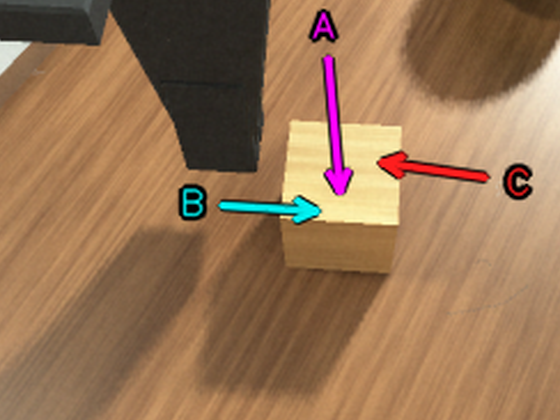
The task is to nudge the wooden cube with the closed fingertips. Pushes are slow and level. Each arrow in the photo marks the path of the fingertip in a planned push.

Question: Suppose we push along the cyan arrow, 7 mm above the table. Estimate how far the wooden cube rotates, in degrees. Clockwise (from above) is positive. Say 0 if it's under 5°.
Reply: 0
